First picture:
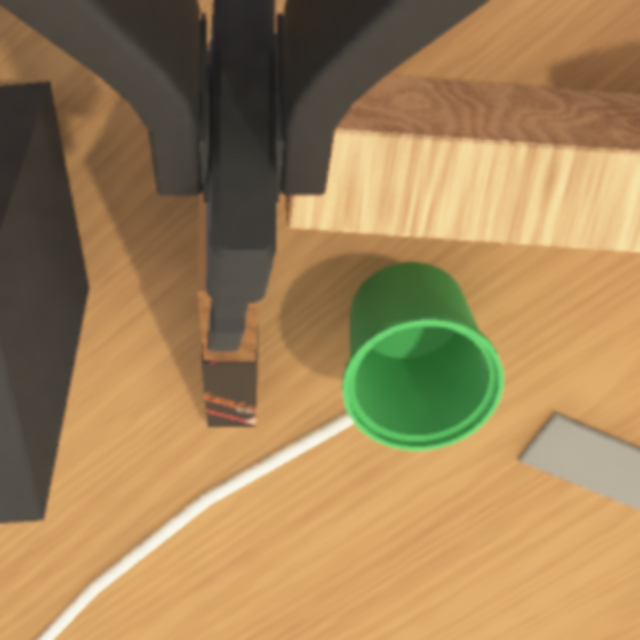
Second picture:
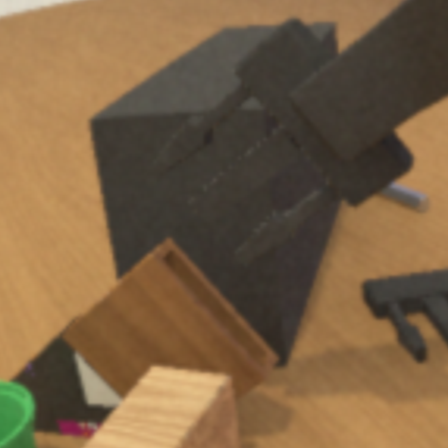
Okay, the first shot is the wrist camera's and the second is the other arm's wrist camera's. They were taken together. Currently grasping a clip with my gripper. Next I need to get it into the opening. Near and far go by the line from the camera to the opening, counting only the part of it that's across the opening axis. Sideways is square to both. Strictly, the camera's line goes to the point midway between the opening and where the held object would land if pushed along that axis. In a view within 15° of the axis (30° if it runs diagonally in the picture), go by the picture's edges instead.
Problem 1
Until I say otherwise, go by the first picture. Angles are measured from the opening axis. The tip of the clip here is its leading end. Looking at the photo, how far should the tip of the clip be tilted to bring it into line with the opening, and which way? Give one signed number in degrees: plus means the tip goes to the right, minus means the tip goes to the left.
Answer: 4°

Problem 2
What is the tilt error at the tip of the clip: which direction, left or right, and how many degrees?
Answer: Left, 4°

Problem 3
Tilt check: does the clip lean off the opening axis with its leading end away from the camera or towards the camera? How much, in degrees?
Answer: 0°

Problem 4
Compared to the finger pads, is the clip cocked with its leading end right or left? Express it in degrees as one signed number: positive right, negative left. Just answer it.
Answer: -4

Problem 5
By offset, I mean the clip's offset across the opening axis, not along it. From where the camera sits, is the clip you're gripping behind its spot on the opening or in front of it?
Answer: In front

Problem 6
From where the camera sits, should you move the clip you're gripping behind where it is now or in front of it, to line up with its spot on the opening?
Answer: Behind

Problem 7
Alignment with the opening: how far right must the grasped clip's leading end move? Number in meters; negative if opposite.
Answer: 0.0011

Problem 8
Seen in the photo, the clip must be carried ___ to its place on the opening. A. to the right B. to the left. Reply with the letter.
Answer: A
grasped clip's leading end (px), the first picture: (223, 259)
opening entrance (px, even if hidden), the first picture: (228, 185)
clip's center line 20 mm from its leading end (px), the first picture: (231, 204)
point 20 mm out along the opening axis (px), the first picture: (227, 128)
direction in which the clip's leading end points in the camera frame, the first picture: [-0.06, 0.29, 0.95]
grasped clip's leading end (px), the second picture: (201, 211)
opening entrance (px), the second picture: (217, 308)
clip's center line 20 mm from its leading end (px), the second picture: (263, 161)
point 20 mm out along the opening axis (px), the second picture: (277, 264)
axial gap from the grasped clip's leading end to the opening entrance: 0.0142 m
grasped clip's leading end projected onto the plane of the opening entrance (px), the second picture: (161, 245)
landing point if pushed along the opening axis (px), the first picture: (224, 292)
